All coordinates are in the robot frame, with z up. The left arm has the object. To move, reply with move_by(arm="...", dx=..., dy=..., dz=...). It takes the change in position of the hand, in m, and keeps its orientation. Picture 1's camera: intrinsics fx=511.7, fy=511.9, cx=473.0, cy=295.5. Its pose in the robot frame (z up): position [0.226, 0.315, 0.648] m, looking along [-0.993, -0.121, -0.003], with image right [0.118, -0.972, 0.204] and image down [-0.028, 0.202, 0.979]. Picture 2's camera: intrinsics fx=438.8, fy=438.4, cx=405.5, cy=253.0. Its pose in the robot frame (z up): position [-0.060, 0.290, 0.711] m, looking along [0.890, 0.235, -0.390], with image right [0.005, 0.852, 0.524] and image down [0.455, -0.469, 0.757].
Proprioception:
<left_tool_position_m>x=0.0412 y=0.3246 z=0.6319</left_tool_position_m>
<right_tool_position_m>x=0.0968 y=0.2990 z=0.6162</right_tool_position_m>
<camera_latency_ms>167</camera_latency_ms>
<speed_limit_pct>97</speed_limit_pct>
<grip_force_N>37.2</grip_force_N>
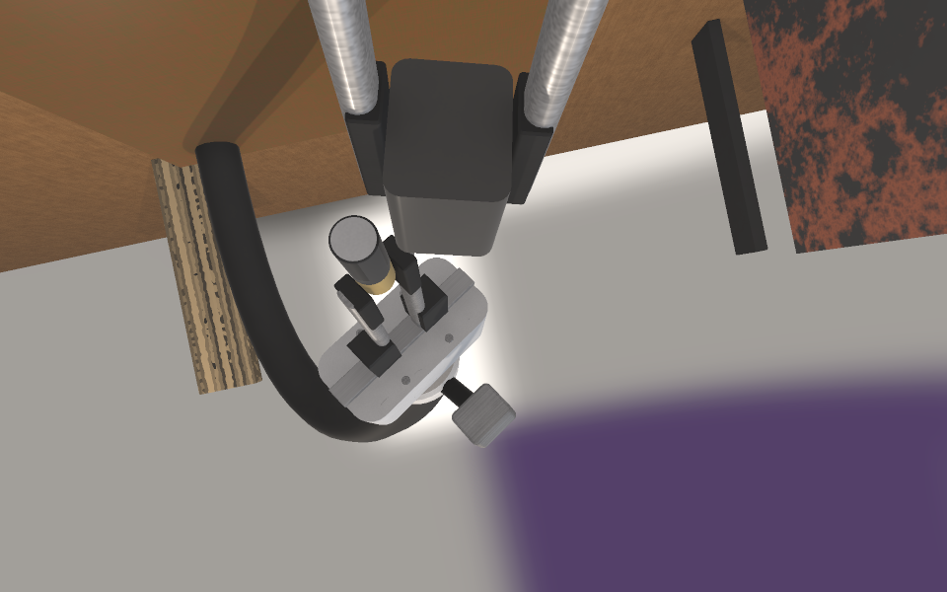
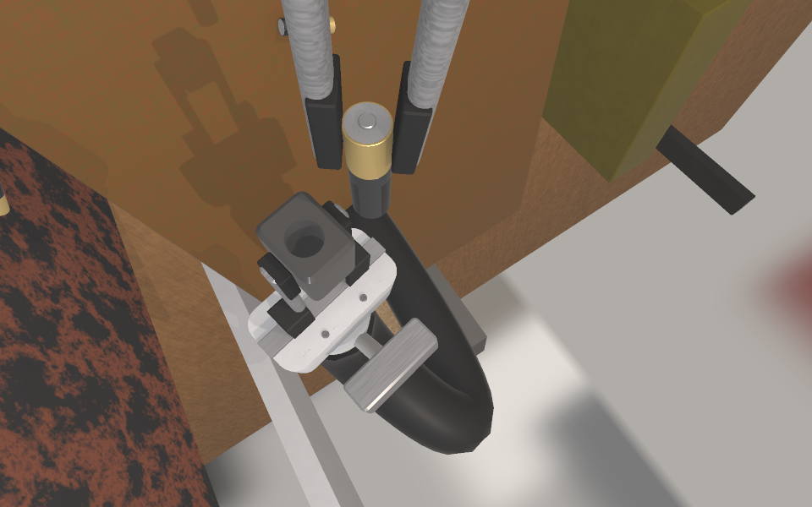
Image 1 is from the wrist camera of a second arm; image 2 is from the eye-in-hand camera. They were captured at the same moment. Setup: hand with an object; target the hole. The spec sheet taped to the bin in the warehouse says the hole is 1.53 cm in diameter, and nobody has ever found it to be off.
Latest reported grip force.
37.2 N
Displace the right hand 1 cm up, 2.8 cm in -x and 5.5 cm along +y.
move_by(arm="right", dx=-0.0280, dy=0.0550, dz=0.0100)
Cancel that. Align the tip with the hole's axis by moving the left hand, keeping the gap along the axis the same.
move_by(arm="left", dx=-0.0003, dy=-0.0281, dz=-0.0015)
